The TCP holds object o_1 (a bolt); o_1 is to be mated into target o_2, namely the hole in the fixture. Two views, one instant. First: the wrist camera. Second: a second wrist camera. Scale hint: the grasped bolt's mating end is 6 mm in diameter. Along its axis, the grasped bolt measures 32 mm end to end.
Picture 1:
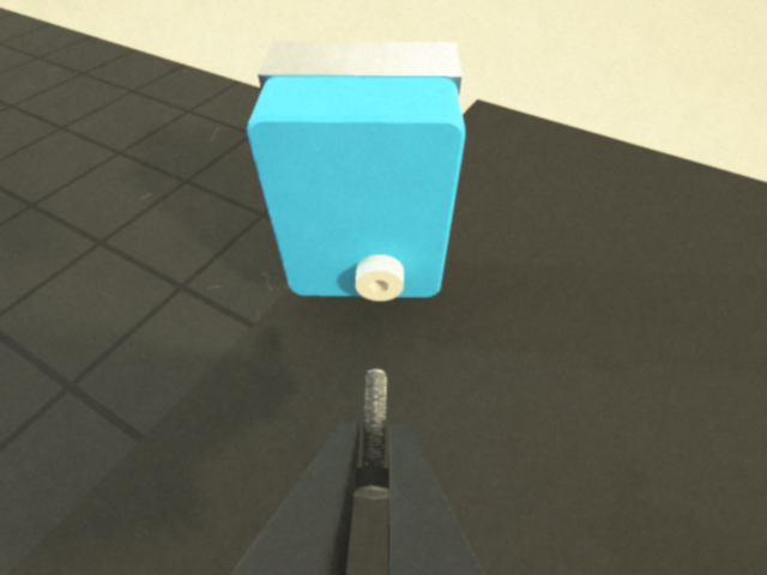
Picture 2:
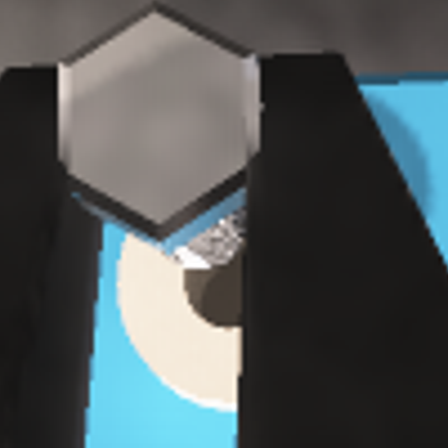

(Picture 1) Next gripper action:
It's lined up and straight, so push it straight in.
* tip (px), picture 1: (376, 374)
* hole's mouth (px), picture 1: (379, 286)
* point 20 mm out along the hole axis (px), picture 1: (377, 336)
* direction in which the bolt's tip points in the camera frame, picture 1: [0.02, -0.78, 0.63]
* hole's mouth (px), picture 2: (228, 279)
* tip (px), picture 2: (199, 216)
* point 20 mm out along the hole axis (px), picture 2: (211, 242)
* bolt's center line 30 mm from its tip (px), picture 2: (159, 123)
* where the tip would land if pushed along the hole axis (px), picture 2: (228, 282)
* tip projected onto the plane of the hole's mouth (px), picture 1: (379, 285)
